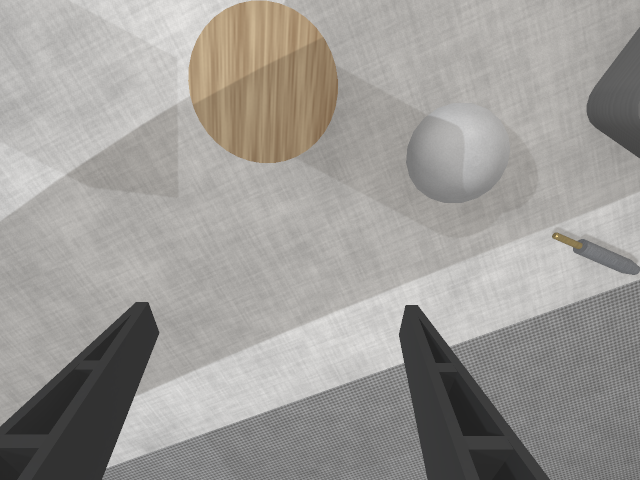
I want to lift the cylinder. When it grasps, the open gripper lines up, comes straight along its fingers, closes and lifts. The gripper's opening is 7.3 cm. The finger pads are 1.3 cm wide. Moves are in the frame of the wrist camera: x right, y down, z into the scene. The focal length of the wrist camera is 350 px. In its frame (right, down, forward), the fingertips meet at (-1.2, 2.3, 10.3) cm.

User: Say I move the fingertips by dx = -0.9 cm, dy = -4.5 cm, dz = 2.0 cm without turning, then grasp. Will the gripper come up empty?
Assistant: Yes

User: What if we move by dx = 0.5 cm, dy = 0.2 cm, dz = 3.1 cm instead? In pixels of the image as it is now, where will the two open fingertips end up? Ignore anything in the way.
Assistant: (206, 306) and (397, 308)

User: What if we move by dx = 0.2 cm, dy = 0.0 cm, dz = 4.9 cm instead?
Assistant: (212, 292) and (380, 294)

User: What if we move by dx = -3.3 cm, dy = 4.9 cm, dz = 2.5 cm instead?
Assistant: (95, 437) and (295, 438)

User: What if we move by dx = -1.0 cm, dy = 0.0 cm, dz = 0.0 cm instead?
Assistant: (120, 317) and (368, 319)

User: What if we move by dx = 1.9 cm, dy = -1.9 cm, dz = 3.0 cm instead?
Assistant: (241, 251) and (432, 253)

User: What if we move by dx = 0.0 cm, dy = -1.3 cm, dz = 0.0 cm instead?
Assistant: (154, 272) and (401, 275)

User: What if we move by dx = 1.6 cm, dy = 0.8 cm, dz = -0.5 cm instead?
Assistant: (203, 350) and (462, 352)

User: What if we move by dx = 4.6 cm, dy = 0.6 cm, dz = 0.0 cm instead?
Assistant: (310, 337) and (556, 339)
